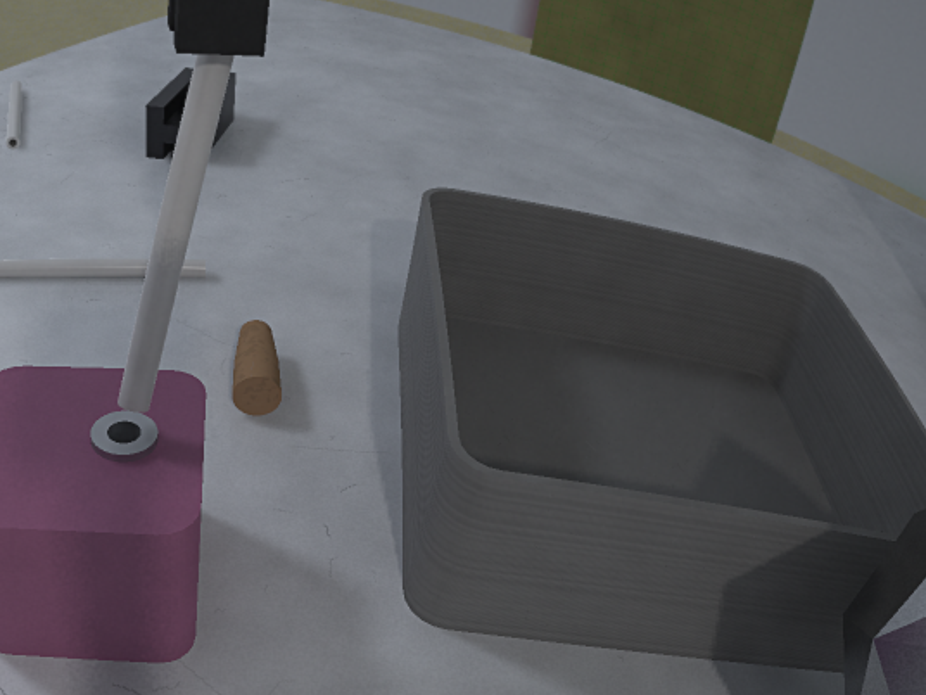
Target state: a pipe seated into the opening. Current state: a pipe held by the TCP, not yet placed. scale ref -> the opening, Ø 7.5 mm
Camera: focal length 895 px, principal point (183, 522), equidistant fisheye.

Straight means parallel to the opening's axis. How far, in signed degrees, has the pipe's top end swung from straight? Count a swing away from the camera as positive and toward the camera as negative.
+15°
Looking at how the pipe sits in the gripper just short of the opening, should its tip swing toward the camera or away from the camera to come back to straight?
Its tip should swing 15° away from the camera.
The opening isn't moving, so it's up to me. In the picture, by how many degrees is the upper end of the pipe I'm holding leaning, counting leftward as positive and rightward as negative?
-13°
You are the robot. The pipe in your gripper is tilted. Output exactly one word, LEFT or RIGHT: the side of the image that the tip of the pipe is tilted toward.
LEFT
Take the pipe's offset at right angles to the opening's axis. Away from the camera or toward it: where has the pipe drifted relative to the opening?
Away from it
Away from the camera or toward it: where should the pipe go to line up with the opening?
Toward it
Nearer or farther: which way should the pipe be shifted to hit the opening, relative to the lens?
Nearer
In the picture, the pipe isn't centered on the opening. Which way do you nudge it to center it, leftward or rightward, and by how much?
Leftward, 2 mm
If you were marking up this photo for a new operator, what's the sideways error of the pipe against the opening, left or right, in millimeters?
Right, 2 mm
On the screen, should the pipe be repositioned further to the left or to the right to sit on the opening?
It should be repositioned further to the left.
